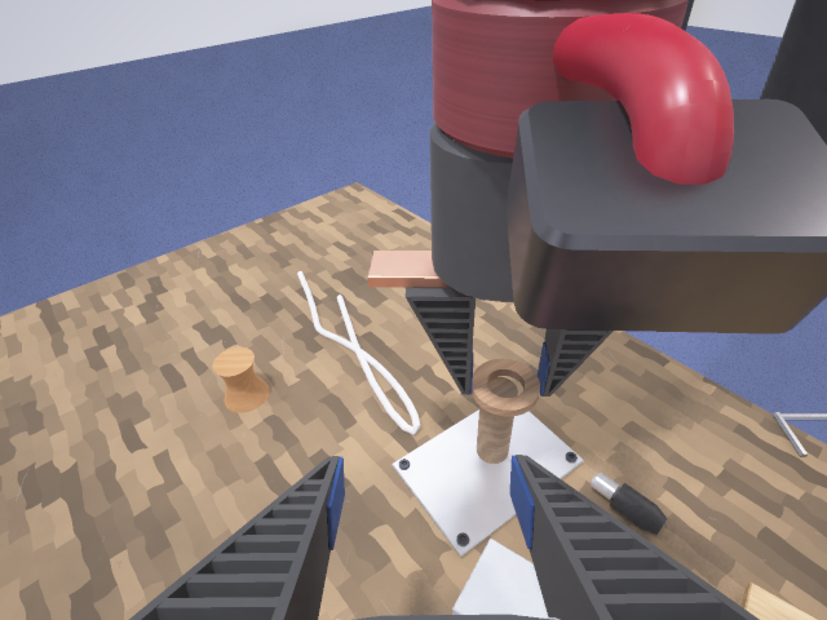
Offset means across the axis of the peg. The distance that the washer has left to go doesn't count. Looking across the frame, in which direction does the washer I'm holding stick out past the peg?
To the right.
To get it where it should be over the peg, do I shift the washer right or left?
left
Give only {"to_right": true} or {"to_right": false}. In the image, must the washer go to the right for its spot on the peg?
{"to_right": false}
